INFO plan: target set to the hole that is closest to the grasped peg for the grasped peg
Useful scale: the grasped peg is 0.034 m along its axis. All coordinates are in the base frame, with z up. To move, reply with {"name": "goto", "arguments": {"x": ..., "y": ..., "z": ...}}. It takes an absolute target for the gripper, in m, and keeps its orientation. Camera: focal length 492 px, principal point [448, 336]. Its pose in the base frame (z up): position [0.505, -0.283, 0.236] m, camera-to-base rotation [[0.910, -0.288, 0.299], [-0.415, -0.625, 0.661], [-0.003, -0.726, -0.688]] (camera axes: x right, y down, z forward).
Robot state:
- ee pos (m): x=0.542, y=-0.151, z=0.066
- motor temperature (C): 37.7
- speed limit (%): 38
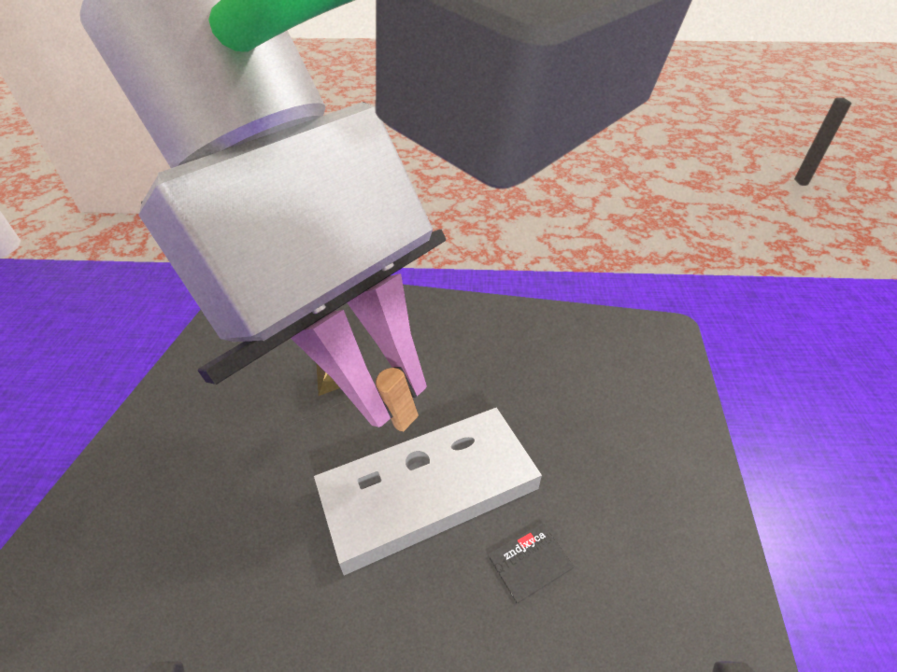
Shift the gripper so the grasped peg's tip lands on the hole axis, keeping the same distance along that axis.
{"name": "goto", "arguments": {"x": 0.546, "y": -0.150, "z": 0.066}}
